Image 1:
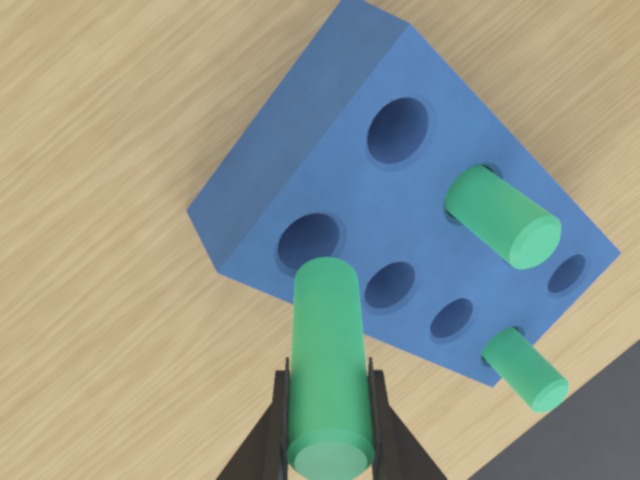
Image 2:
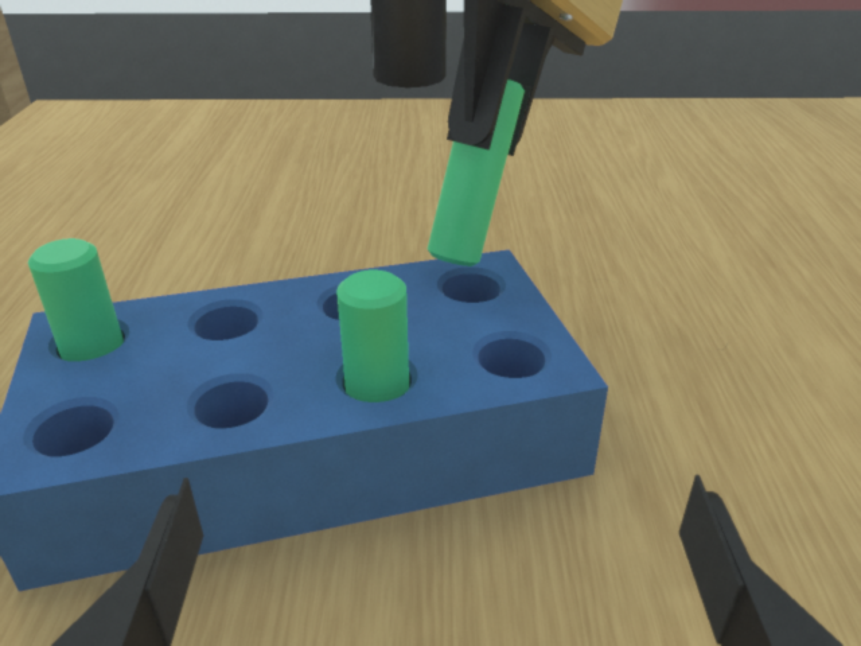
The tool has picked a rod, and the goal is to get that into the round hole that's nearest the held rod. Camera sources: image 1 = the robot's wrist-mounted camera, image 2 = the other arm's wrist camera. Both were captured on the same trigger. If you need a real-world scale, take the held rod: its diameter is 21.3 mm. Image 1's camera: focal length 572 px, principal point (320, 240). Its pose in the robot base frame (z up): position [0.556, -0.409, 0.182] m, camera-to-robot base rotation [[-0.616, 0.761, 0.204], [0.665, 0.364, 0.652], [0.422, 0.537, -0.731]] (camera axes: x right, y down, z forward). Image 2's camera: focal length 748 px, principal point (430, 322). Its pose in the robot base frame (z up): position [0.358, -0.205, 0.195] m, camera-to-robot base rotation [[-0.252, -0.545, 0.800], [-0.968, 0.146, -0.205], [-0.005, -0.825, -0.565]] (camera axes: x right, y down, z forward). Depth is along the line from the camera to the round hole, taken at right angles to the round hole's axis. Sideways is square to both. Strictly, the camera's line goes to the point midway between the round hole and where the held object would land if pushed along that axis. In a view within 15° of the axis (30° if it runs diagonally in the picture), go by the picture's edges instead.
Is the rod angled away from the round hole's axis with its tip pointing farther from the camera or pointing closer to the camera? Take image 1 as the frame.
Farther
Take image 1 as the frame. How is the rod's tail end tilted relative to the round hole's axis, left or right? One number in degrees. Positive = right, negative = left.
-21.0
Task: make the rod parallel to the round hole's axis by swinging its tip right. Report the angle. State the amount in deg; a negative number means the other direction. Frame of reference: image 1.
-21.0
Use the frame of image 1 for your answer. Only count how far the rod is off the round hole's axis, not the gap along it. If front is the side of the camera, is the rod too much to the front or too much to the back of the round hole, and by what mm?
Too much to the back, 7.8 mm.
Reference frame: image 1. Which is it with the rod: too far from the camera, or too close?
Too far from the camera, 7.8 mm.
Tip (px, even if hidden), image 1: (326, 278)
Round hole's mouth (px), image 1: (311, 245)
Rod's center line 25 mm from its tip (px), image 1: (327, 331)
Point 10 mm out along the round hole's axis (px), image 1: (324, 262)
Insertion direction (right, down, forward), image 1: [-0.42, -0.54, 0.73]
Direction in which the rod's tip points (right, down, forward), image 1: [-0.01, -0.58, 0.82]
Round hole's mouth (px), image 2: (471, 284)
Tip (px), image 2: (452, 259)
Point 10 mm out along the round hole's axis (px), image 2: (472, 262)
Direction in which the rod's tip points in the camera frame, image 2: [-0.24, 0.94, 0.23]
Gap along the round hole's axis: 9.1 mm
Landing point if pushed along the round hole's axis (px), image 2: (451, 279)
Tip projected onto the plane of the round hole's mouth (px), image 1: (315, 263)
